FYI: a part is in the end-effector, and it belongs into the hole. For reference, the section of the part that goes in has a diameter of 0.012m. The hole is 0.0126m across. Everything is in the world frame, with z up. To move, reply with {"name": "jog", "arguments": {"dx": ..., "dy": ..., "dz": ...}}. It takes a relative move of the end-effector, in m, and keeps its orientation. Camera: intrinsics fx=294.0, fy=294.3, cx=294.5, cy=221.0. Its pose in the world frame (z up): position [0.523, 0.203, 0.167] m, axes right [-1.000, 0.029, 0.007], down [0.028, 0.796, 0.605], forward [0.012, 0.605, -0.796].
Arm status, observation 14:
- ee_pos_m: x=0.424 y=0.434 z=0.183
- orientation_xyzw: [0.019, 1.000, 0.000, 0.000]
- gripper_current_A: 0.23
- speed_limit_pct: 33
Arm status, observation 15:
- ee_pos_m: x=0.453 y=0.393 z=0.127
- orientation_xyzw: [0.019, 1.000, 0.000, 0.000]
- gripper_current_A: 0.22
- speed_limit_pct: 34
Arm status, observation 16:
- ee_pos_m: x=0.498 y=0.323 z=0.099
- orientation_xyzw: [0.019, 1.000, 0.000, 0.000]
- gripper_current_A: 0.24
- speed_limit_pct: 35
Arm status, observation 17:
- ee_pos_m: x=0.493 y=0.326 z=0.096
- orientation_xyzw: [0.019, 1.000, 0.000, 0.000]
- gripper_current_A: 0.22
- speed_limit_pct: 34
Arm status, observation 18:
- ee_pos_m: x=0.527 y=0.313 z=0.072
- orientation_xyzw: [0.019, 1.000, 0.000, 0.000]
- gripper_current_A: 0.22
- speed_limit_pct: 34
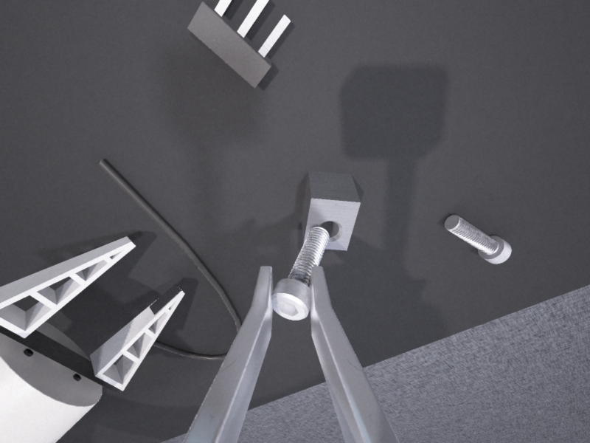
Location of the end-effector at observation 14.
x=0.424 y=0.434 z=0.183

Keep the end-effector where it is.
{"name": "jog", "arguments": {"dx": 0.000, "dy": 0.000, "dz": 0.000}}
